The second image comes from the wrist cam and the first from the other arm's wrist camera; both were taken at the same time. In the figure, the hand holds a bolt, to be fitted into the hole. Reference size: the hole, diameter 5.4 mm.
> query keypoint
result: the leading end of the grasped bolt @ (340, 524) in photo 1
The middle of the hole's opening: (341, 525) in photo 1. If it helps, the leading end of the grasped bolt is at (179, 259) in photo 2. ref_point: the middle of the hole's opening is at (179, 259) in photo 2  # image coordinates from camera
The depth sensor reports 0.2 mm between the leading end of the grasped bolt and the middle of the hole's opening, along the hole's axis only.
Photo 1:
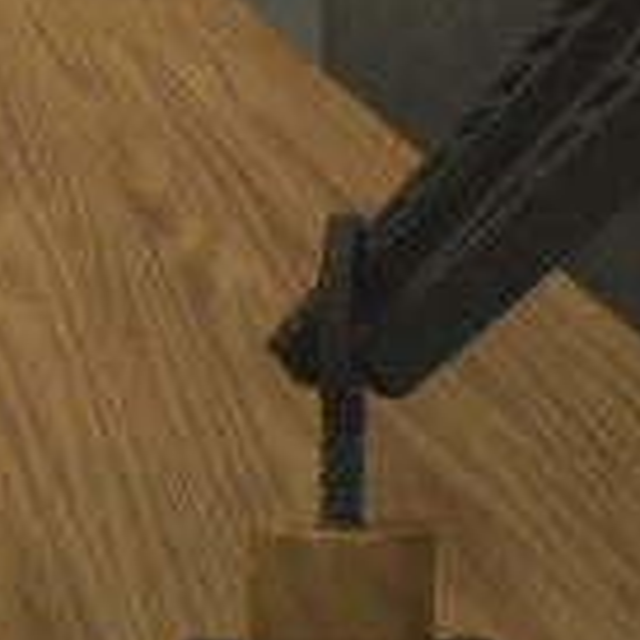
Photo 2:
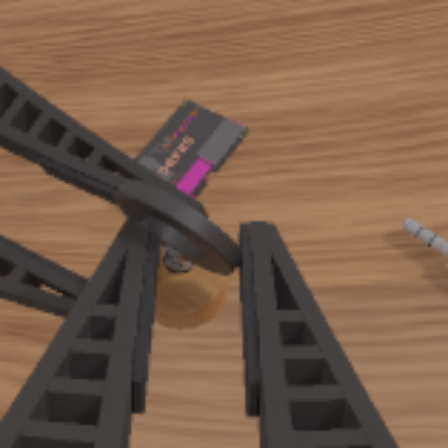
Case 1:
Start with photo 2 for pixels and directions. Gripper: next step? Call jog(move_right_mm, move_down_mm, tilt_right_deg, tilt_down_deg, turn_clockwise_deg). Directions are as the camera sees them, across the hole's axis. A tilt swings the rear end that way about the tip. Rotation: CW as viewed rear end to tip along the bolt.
jog(-0.1, 0.0, 0, 0, 0)
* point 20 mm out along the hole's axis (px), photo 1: (346, 323)
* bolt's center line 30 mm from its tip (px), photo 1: (346, 219)
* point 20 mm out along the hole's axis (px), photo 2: (177, 230)
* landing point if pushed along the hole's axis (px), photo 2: (179, 259)
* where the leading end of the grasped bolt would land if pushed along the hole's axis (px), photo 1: (340, 525)
